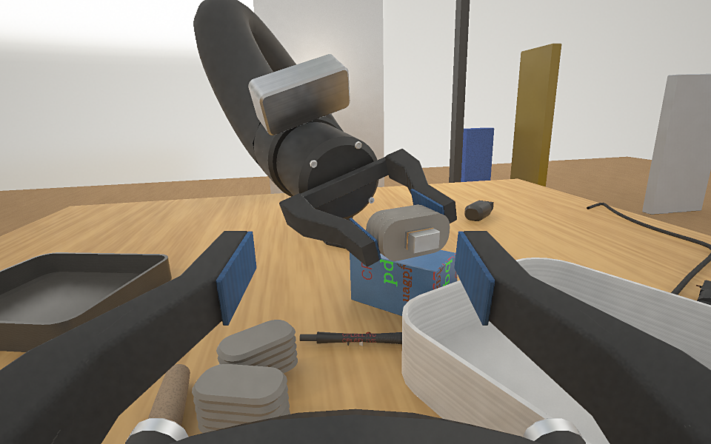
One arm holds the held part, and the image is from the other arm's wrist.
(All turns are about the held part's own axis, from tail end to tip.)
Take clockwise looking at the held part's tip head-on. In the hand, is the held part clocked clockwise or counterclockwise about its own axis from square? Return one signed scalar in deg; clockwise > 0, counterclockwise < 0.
17.2
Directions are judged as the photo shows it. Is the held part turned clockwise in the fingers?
Yes
